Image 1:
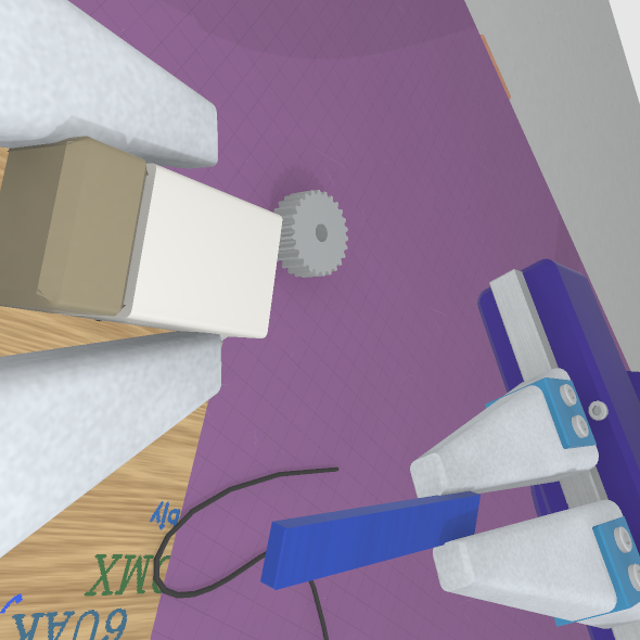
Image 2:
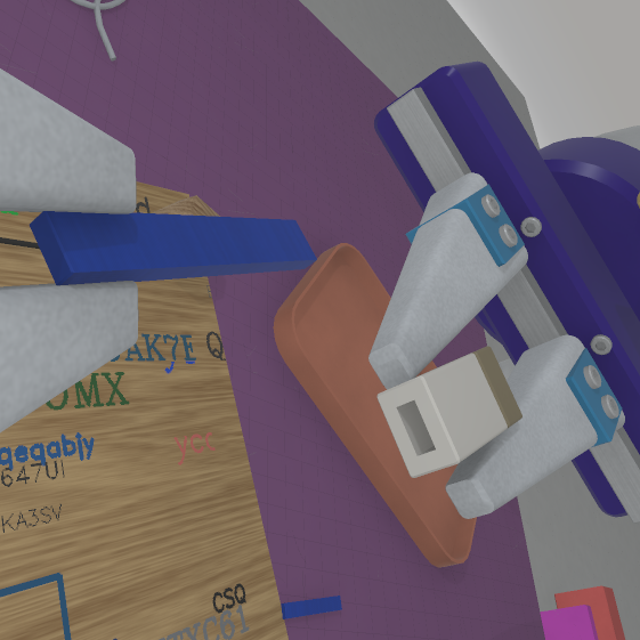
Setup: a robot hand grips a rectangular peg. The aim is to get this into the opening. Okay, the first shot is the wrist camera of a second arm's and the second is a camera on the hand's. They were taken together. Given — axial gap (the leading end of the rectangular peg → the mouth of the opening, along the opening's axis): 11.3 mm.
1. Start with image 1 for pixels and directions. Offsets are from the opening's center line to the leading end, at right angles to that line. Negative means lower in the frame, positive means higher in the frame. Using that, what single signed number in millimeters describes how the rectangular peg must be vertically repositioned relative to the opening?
+35 mm

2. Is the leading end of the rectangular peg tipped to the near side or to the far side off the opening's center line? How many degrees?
Far side, 8.8 degrees

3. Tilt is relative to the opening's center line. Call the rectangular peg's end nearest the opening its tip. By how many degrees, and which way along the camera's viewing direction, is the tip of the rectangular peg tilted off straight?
8.8° away from the camera

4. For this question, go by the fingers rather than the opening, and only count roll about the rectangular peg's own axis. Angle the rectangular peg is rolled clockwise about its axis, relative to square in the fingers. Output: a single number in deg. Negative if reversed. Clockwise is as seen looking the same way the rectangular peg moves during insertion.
-31.7

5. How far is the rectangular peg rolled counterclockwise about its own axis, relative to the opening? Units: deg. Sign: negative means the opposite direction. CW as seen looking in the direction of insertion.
6.3
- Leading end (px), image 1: [272, 555]
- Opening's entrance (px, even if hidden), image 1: [243, 275]
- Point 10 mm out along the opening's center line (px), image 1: [292, 288]
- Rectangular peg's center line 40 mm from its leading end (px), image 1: [443, 519]
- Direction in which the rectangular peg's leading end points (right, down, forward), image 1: [-0.56, -0.20, -0.80]
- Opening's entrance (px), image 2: [415, 428]
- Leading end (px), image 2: [300, 244]
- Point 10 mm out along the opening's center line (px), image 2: [384, 445]
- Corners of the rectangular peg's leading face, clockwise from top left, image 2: [283, 229], [296, 220], [318, 259], [304, 269]
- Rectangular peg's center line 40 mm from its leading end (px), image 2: [118, 247]
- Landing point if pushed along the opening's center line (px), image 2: [340, 240]
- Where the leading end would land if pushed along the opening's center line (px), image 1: [209, 573]

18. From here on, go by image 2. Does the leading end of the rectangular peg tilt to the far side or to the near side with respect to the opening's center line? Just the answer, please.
Far side

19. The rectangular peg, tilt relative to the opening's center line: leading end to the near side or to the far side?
Far side
